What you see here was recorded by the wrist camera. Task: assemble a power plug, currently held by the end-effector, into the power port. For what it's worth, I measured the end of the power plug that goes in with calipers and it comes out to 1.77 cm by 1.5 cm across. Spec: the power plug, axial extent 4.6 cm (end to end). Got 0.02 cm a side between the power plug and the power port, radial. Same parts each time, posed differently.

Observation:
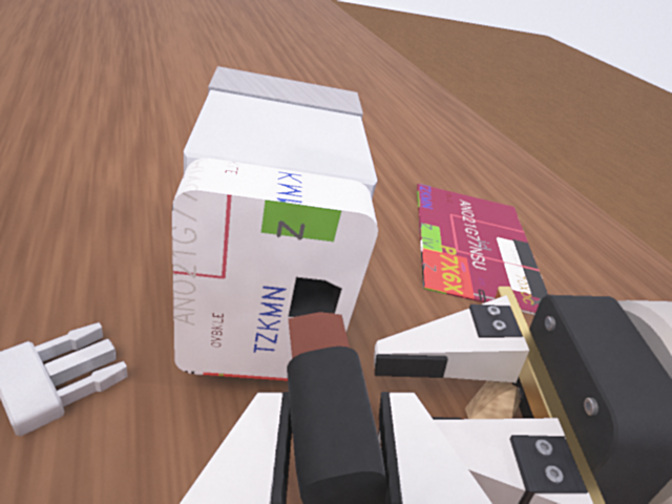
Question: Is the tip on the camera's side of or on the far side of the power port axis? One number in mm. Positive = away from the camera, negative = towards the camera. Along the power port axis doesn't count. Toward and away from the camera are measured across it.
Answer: -3
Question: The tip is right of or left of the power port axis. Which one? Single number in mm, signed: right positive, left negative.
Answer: +1
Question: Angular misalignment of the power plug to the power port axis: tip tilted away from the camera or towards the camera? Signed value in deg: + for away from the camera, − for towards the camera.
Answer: -2
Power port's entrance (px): x=315, y=299
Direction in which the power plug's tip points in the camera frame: [-0.16, -0.64, 0.75]
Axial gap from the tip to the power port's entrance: 17 mm

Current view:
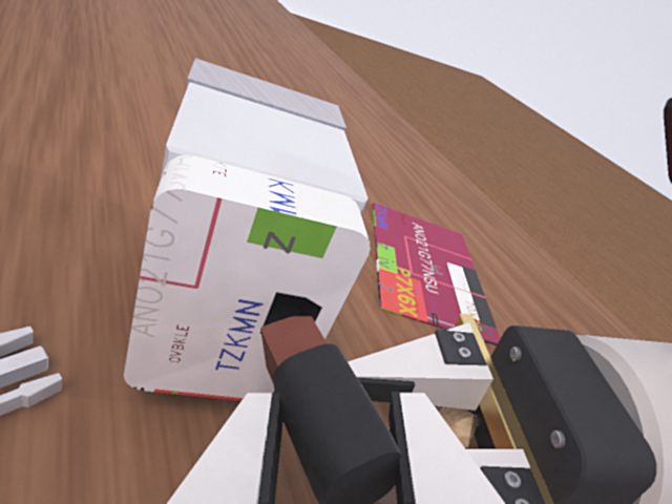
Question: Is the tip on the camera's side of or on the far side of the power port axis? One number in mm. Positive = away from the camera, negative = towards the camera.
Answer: 0
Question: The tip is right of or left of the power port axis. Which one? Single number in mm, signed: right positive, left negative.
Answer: -2
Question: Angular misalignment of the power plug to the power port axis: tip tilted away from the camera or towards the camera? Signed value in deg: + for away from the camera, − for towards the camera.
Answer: -1
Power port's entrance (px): x=292, y=317
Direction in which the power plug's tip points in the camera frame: [-0.43, -0.58, 0.69]
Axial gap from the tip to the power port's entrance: 9 mm

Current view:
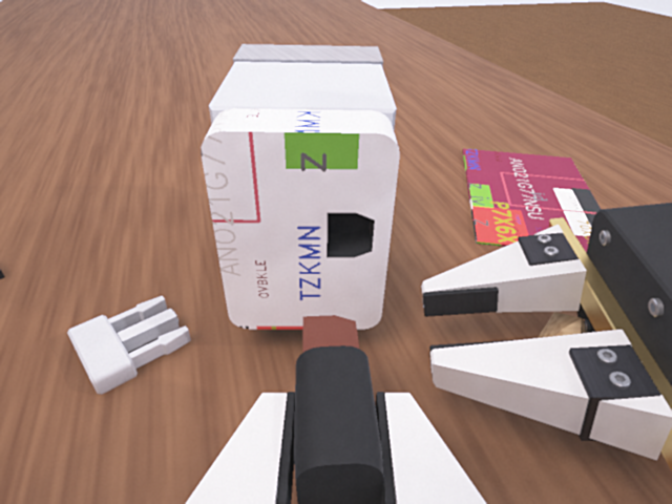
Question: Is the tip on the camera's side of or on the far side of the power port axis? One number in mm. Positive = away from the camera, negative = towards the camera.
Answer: +15
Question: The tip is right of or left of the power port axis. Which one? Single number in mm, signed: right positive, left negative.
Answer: -7
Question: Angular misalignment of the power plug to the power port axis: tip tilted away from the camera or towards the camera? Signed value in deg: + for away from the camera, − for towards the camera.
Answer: +2
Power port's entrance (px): x=350, y=236
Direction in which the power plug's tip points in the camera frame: [-0.06, -0.58, 0.81]
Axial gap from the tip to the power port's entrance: 30 mm

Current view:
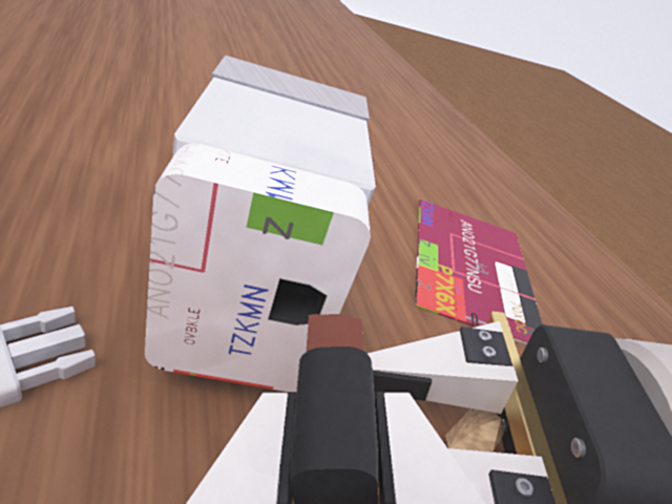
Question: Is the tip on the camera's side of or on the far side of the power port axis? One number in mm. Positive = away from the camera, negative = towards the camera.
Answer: +2
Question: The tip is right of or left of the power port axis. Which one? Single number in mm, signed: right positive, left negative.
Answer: +12
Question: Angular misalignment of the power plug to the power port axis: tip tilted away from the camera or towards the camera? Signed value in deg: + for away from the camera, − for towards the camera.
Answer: 0
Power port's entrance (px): x=297, y=304
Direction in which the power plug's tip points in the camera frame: [0.01, -0.61, 0.79]
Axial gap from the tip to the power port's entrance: 10 mm

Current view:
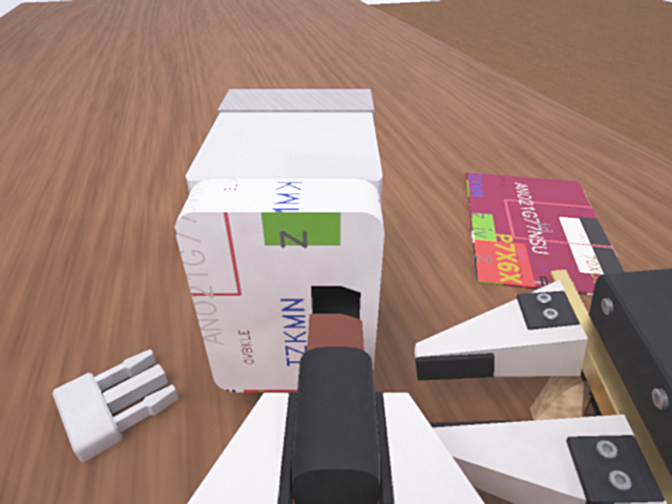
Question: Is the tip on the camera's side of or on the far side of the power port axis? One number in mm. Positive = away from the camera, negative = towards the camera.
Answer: 0
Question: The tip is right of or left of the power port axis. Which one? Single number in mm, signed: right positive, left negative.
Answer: 0
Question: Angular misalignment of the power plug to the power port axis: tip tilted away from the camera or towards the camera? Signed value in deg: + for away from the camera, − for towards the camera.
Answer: 0
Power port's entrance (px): x=336, y=307
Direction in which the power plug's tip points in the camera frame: [0.00, -0.61, 0.79]
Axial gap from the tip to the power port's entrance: 11 mm

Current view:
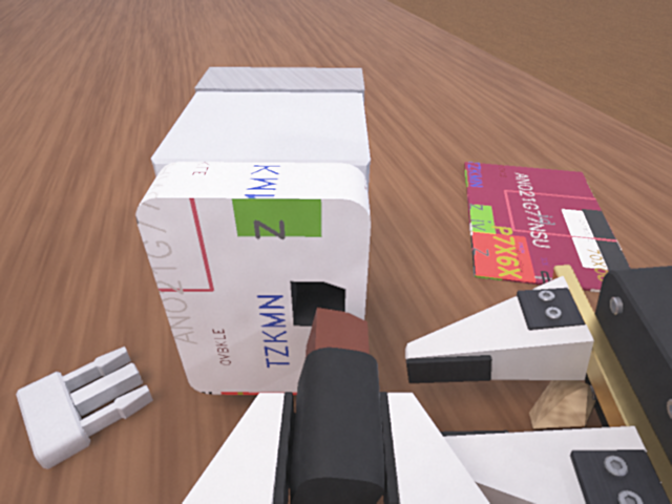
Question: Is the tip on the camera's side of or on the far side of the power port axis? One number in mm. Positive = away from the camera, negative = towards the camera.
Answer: +8
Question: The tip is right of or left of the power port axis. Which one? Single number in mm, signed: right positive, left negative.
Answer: +5
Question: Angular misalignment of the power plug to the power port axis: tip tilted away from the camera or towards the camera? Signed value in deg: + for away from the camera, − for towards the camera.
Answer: -3
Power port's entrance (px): x=318, y=304
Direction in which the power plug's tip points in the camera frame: [0.01, -0.67, 0.74]
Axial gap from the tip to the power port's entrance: 3 mm
